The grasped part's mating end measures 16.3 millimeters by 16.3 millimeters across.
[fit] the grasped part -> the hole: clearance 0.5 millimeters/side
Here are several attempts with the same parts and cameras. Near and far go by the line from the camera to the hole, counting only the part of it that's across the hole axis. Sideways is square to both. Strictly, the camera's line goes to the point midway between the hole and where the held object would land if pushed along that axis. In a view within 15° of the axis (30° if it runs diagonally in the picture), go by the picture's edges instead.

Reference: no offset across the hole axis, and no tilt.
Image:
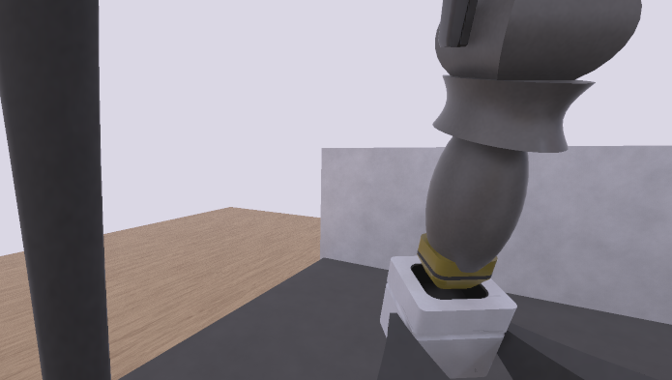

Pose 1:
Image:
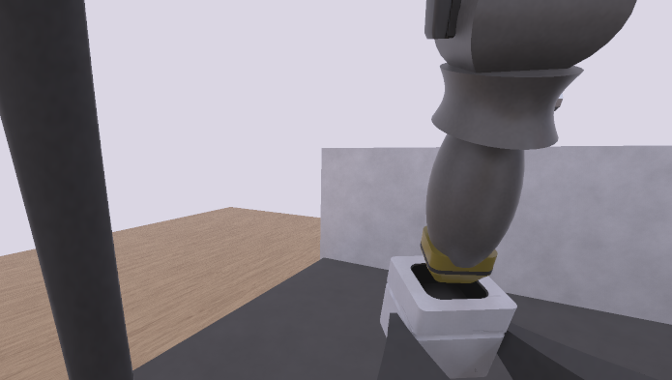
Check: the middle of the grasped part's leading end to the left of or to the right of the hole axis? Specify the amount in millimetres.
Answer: right, 0.1 mm

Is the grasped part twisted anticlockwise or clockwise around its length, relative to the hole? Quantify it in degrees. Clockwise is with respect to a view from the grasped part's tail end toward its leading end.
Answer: clockwise, 11°

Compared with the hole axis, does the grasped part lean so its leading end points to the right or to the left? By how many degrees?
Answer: right, 2°
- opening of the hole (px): (447, 279)
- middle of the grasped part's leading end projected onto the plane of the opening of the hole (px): (447, 279)

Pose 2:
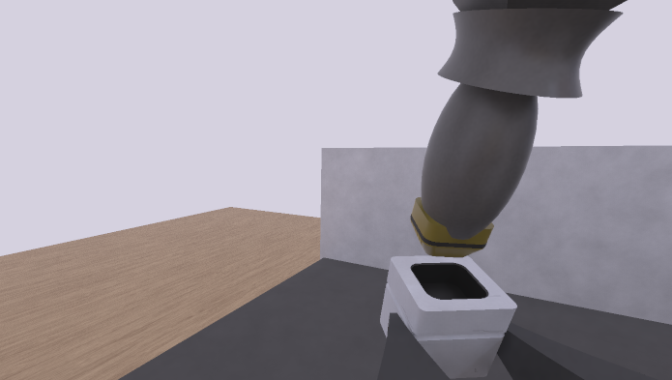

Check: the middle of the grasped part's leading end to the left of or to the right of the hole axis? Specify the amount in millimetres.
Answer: left, 4.2 mm

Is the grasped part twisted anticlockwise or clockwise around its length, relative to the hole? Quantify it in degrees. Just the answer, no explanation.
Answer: clockwise, 5°

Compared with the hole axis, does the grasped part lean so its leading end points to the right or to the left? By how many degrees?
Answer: left, 4°
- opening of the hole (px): (447, 279)
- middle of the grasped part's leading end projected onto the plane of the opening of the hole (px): (431, 280)

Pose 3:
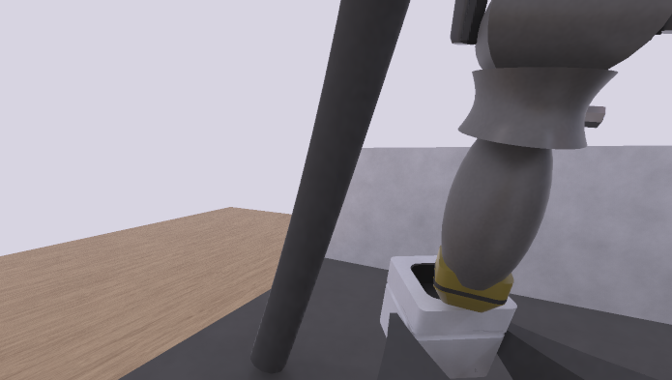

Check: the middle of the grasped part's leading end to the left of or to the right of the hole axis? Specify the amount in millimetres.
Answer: right, 4.9 mm

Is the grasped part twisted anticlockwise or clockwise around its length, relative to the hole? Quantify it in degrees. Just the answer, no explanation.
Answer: clockwise, 26°

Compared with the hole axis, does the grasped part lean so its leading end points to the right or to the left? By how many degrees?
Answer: 0°
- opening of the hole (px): (447, 279)
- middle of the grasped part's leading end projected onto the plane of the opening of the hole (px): (460, 302)

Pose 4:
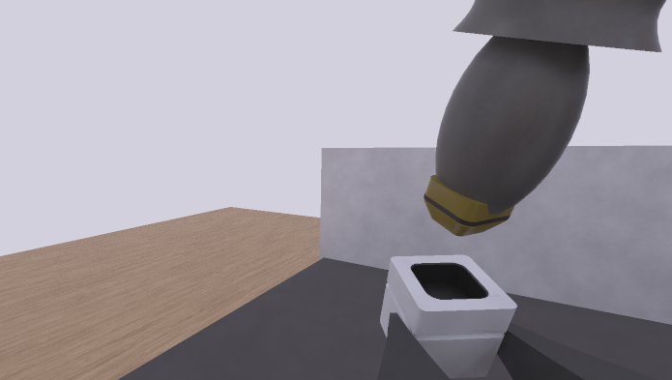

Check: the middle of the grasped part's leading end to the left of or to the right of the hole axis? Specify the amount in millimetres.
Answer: left, 1.4 mm

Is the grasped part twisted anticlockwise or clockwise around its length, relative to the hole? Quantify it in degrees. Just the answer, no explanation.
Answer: anticlockwise, 20°

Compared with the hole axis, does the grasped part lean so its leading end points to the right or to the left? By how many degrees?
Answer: left, 7°
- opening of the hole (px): (447, 279)
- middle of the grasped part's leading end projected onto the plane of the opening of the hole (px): (441, 282)

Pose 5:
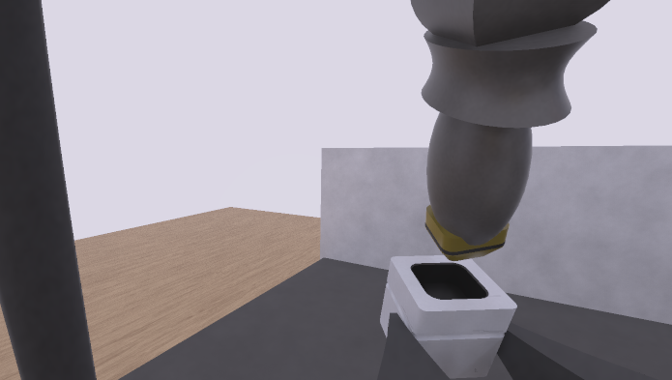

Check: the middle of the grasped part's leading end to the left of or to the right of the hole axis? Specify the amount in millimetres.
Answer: right, 0.8 mm

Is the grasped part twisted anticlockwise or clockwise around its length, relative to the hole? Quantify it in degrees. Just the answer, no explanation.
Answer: clockwise, 1°

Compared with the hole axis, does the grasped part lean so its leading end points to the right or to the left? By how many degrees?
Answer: right, 5°
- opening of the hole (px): (447, 279)
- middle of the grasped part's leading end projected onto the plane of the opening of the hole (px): (451, 277)

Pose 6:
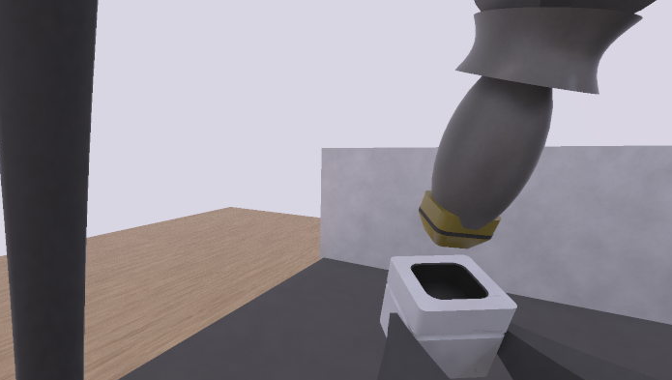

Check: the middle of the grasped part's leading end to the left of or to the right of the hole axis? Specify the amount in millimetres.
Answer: left, 3.2 mm

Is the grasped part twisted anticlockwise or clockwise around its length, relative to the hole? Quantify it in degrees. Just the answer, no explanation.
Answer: clockwise, 1°

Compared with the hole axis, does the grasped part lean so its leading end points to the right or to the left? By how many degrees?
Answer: left, 7°
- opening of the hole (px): (447, 279)
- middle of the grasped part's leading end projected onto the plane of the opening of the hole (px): (437, 271)

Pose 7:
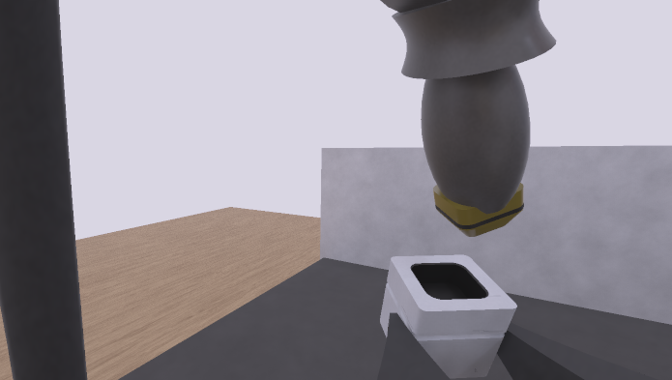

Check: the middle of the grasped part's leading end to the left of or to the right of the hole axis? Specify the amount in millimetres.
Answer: right, 3.1 mm

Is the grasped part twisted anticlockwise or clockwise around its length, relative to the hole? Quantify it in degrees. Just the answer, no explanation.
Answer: anticlockwise, 3°

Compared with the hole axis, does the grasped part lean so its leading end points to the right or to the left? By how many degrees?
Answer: right, 16°
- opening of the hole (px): (447, 279)
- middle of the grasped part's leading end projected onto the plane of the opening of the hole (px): (459, 279)
